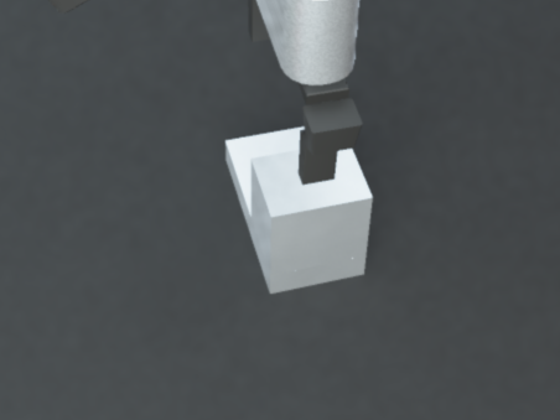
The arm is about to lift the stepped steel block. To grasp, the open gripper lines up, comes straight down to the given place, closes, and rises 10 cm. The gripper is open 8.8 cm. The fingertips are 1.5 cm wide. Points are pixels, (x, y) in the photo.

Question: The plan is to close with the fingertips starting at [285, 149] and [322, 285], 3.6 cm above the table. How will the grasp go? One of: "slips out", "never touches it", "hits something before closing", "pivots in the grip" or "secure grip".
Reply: secure grip
